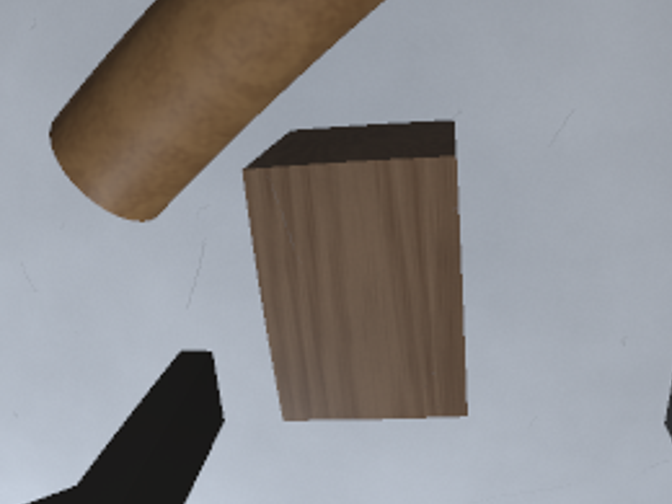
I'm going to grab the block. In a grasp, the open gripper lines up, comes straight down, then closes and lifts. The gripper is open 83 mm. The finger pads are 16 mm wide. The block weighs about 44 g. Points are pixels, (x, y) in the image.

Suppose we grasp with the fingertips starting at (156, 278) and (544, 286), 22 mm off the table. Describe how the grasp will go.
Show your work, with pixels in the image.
Way in: clear.
The fingers overlap it by 17 mm from their tips.
Width at the pads: 37 mm
Once gripped, the pads press on it head-on.
Weight: about 44 g
Center of mass: (371, 262), 4 mm horizontally from the middle of where it's gripped
The pads can hold that.
Answer: It's held firmly, and lifts cleanly.
